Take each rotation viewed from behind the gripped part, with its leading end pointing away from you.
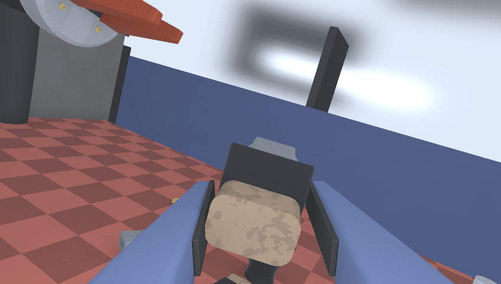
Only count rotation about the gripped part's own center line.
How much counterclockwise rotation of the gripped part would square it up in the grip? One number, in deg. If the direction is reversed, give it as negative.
15
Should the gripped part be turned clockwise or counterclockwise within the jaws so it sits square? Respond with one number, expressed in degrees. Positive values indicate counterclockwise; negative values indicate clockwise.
15
